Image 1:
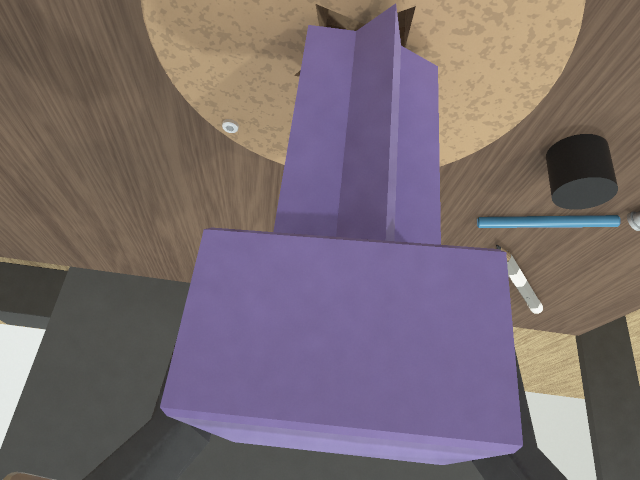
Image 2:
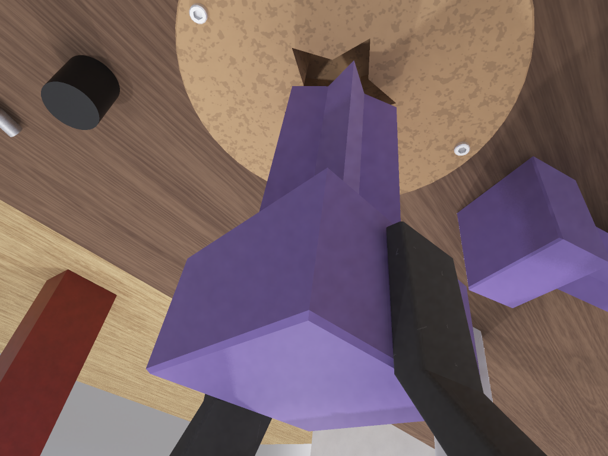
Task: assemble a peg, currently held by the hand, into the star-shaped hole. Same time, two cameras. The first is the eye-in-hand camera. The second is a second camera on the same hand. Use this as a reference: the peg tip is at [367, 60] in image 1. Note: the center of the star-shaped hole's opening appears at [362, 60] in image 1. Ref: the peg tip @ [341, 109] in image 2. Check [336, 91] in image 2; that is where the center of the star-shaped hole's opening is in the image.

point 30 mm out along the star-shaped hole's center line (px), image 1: [356, 135]
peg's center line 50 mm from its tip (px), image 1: [355, 201]
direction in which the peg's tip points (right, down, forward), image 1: [0.10, -0.88, 0.45]
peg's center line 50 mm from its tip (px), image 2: [330, 204]
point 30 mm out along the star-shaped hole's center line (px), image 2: [330, 140]
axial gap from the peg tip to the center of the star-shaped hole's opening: 5 mm
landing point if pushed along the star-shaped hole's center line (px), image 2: [341, 101]
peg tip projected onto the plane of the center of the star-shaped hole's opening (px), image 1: [368, 48]
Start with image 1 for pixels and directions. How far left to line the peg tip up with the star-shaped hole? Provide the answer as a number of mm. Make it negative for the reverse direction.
1
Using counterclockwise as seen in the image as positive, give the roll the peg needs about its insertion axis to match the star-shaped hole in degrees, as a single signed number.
-17
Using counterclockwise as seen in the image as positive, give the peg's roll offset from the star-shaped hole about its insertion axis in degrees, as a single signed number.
17
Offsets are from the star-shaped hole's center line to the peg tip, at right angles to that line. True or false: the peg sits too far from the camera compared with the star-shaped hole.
False
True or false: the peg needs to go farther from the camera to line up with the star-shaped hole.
True
